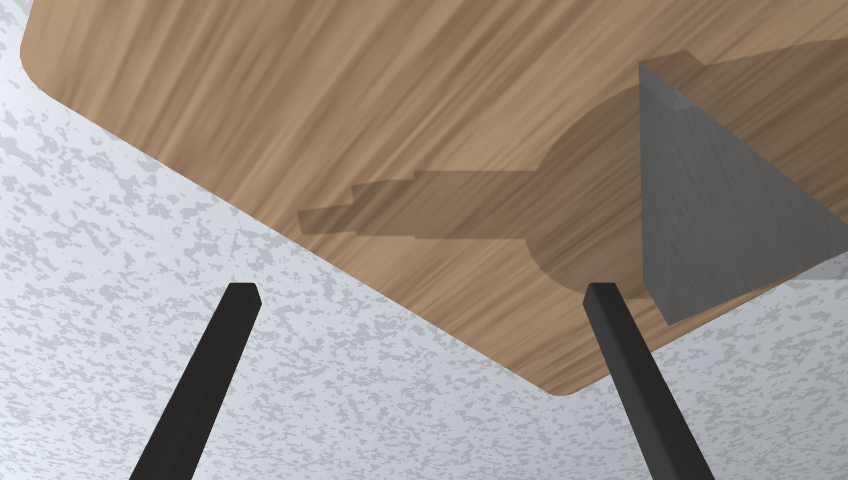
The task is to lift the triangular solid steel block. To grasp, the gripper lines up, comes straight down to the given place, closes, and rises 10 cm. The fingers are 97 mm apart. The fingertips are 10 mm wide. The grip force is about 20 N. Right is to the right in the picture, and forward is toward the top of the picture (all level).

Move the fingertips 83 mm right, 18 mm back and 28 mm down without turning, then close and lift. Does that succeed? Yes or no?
No

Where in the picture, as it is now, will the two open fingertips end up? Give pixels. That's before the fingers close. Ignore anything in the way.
(514, 274) and (772, 274)

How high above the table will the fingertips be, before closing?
6 mm

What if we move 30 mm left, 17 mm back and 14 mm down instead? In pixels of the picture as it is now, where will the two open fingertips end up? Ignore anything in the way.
(197, 301) and (476, 301)

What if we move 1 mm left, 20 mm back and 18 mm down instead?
(285, 298) and (555, 298)

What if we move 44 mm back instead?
(287, 381) and (557, 380)

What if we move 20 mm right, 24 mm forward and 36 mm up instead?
(277, 338) and (768, 338)

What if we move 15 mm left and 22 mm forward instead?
(182, 236) and (545, 236)

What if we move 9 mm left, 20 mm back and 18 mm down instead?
(261, 298) and (531, 298)
